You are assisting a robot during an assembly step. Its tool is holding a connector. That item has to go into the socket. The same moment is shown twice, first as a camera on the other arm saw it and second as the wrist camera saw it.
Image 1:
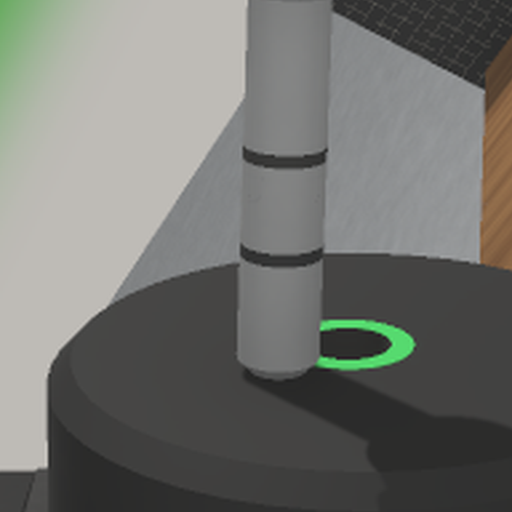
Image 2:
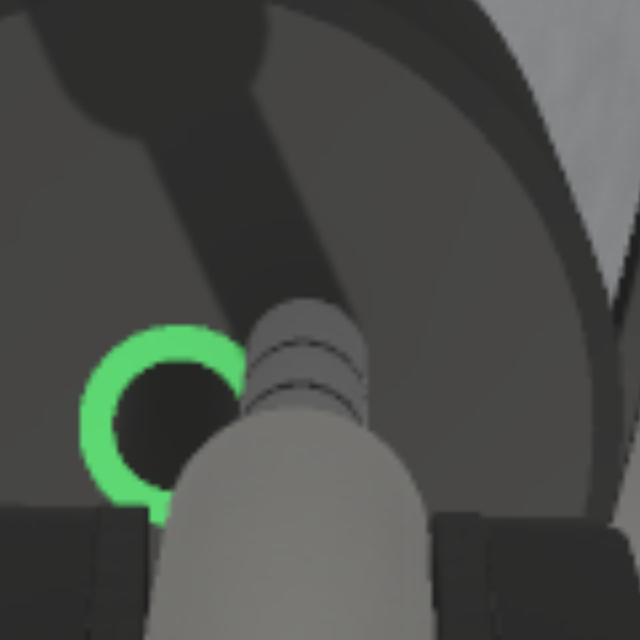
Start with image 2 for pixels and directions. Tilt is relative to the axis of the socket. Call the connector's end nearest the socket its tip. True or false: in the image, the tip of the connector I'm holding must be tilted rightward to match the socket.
False

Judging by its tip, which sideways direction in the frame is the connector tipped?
Right

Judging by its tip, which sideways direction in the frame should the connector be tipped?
Left

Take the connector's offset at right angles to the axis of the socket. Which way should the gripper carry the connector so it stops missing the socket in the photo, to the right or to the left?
It should carry it to the left.

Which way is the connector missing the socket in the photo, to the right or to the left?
It's missing it to the right.

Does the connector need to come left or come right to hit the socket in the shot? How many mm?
Left, 6.7 mm

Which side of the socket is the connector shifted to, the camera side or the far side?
The camera side, 4.0 mm.
